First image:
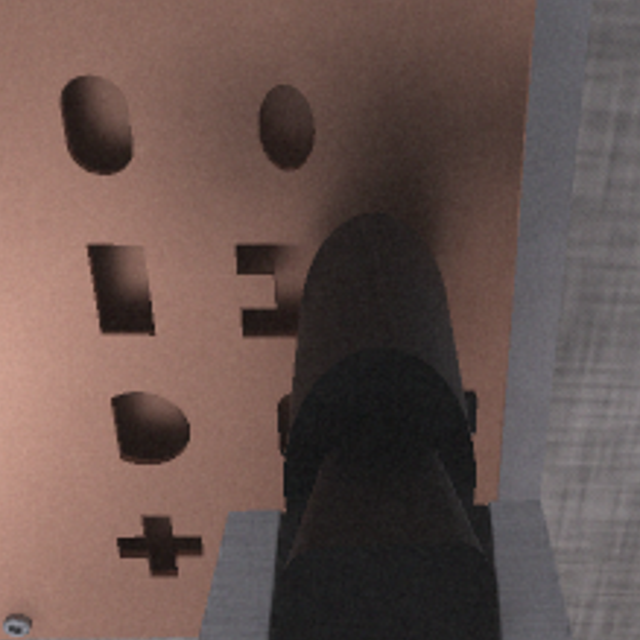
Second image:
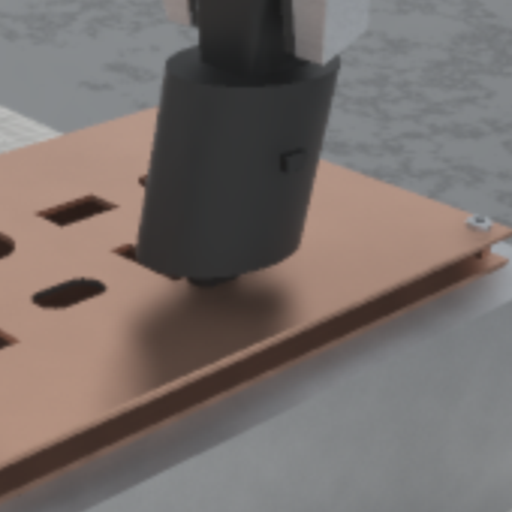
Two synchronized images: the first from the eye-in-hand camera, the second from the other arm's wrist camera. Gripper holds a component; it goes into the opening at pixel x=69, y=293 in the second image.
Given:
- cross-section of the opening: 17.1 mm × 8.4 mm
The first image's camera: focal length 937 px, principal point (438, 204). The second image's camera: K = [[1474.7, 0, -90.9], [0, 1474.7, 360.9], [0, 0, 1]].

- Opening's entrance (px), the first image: (301, 429)
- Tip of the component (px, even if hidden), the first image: (373, 306)
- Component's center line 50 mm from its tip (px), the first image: (381, 519)
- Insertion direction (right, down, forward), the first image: [-0.04, -0.46, 0.89]
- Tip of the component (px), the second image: (213, 276)
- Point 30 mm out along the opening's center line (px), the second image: (77, 149)
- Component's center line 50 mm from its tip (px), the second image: (260, 32)
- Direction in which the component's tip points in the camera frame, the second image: [-0.07, 0.87, 0.49]
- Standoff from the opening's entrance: 0.6 mm
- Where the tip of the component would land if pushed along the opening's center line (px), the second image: (213, 279)
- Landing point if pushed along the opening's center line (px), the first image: (374, 304)
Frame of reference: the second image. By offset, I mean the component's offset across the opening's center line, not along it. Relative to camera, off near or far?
Far
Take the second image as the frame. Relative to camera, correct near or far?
Near
